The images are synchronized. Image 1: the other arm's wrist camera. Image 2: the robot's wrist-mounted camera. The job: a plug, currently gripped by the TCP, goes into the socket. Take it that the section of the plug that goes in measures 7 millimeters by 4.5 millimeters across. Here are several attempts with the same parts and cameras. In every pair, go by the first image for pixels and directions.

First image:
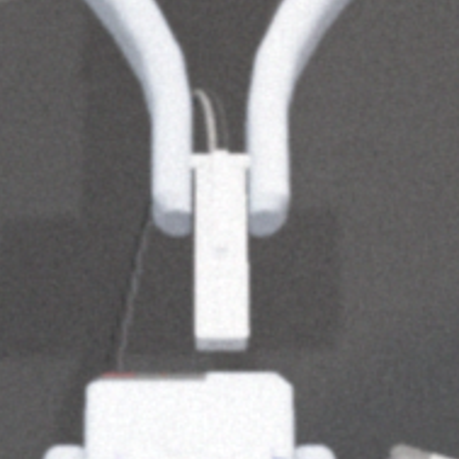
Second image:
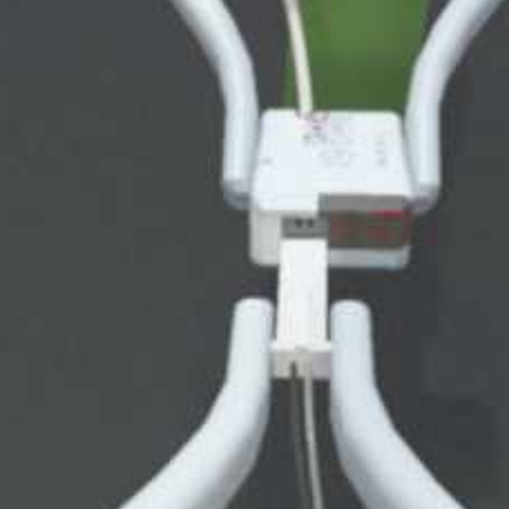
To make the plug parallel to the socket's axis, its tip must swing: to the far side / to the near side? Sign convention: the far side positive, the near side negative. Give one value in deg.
0
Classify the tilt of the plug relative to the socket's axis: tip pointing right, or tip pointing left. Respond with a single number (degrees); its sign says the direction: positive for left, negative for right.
0
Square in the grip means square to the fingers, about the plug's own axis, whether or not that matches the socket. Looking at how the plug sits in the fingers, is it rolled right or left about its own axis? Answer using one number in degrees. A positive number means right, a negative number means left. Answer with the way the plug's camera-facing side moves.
0
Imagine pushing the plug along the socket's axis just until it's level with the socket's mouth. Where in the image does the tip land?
(221,384)
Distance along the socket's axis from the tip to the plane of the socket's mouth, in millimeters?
6.2 mm

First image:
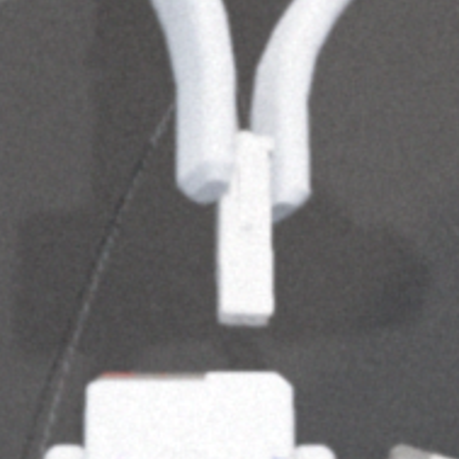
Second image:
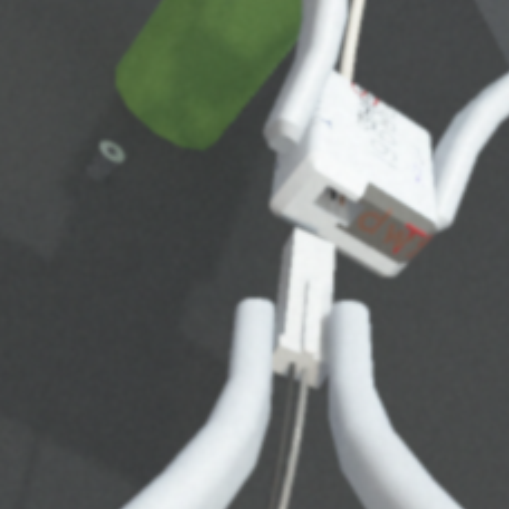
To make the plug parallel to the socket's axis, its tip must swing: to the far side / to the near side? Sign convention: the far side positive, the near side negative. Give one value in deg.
0
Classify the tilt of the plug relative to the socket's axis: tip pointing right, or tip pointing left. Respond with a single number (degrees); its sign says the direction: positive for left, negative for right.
0
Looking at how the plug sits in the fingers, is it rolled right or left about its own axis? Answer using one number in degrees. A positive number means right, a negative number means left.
-25
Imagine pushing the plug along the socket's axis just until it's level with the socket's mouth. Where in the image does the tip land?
(246,391)
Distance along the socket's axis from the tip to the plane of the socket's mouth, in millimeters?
11.3 mm

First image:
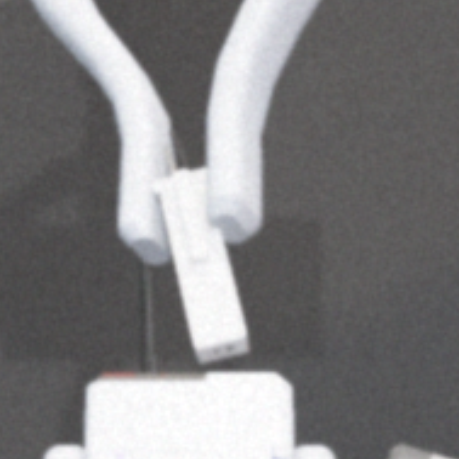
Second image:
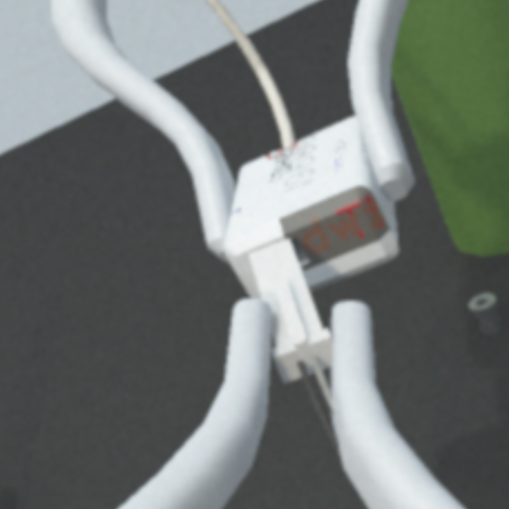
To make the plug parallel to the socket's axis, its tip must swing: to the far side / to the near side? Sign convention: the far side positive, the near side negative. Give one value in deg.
+7
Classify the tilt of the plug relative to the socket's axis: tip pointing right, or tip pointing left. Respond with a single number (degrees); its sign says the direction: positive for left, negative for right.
-11
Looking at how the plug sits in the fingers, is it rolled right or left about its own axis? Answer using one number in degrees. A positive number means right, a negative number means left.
+19
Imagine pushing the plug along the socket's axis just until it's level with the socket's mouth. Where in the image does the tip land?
(223,376)
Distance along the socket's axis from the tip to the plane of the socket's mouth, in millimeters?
3.9 mm

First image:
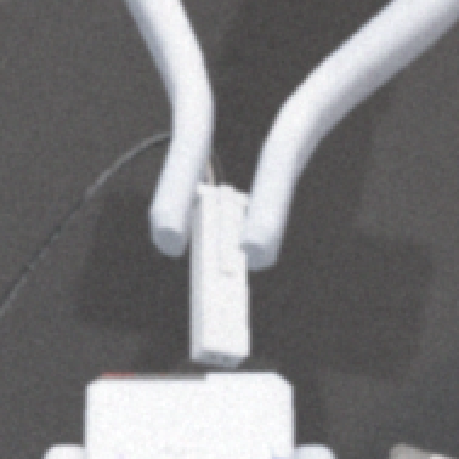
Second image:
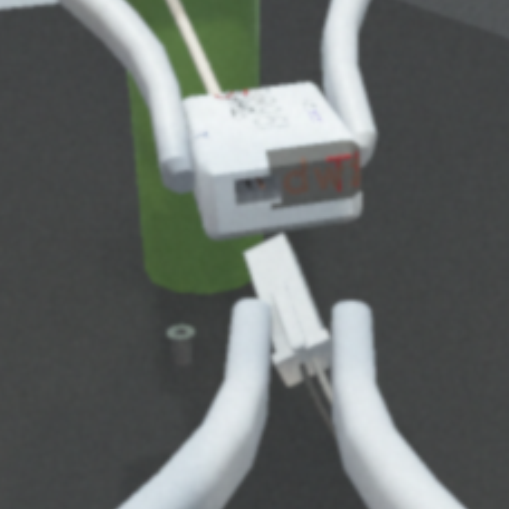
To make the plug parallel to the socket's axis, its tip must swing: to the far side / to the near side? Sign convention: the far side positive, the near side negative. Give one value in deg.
+6
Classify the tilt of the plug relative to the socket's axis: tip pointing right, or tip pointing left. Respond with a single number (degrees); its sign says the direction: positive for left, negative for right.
0
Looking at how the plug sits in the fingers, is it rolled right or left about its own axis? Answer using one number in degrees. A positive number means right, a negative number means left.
+24
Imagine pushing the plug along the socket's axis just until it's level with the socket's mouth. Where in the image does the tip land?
(220,404)
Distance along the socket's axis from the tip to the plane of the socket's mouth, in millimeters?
7.3 mm
